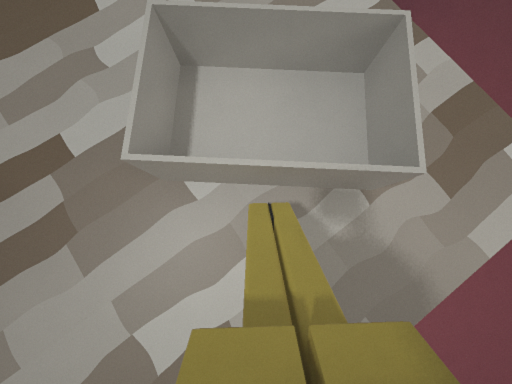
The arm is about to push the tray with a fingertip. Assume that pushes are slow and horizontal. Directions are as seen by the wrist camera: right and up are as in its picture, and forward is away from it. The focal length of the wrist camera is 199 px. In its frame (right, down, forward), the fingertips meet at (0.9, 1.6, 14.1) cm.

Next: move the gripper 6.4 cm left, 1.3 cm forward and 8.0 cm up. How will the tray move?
It slides, and turns clockwise by about 25° (seen from above).

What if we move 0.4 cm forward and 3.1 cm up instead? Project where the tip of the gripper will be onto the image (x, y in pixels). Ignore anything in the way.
(269, 171)

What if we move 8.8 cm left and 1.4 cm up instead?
(145, 195)

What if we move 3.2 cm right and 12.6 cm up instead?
(313, 37)

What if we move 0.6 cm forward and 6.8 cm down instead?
(268, 306)

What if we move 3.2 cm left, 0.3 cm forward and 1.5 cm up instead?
(224, 193)

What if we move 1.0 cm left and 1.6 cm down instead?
(254, 237)

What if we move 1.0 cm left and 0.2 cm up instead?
(254, 211)

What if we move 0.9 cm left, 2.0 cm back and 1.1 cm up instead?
(255, 200)
